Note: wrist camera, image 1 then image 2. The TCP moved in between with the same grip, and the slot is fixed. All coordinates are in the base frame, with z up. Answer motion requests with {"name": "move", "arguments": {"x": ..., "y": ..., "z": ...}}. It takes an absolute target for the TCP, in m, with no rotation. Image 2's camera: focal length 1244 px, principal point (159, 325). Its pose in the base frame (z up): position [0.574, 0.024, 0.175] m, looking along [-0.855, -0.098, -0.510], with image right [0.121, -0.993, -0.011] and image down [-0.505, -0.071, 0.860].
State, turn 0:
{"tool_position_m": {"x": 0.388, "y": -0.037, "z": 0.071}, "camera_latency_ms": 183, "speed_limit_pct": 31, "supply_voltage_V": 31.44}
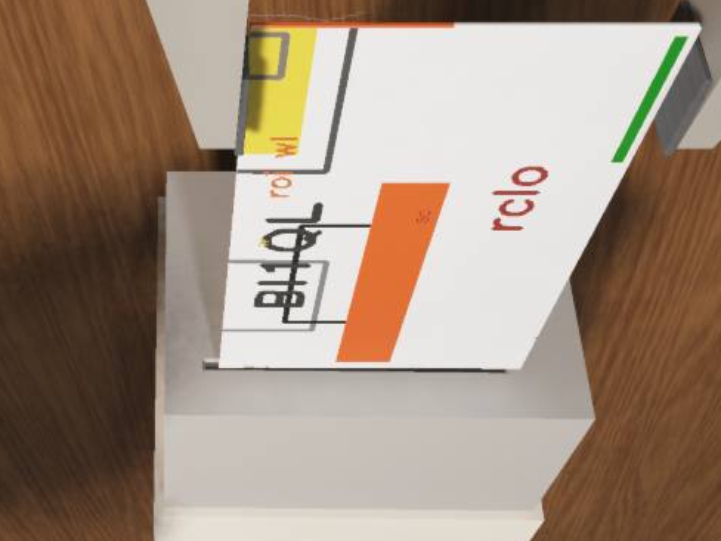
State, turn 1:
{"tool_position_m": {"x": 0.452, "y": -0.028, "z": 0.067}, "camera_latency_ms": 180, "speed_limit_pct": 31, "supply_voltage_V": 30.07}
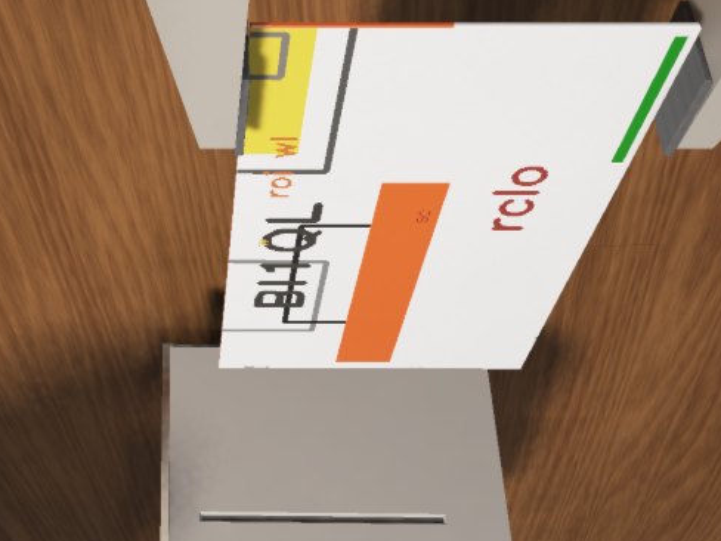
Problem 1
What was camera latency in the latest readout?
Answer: 180 ms
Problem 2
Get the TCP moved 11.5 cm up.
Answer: {"name": "move", "arguments": {"x": 0.452, "y": -0.028, "z": 0.182}}
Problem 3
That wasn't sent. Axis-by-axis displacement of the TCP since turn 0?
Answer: {"x": 0.064, "y": 0.009, "z": -0.004}
